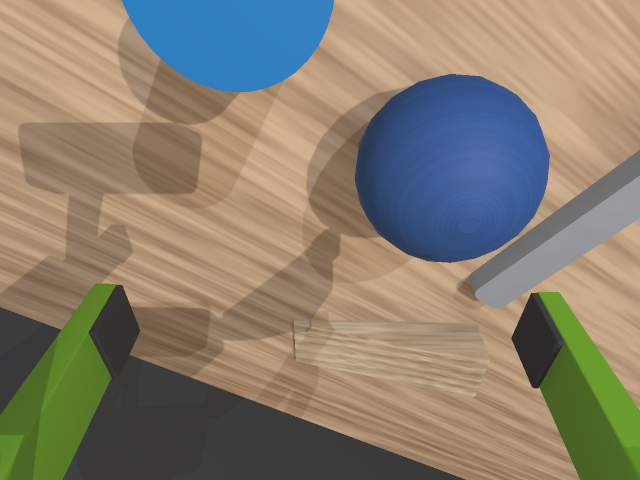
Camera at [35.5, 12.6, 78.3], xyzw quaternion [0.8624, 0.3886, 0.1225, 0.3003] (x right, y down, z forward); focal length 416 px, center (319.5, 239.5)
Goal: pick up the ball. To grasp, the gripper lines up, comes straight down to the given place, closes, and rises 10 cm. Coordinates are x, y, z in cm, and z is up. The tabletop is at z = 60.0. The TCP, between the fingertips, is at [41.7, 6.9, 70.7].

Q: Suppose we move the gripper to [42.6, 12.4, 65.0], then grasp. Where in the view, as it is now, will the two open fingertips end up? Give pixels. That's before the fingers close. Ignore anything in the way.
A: [311, 123] and [628, 127]

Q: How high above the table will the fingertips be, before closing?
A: 5.0 cm

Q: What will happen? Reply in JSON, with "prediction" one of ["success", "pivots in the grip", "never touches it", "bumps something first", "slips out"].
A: {"prediction": "slips out"}
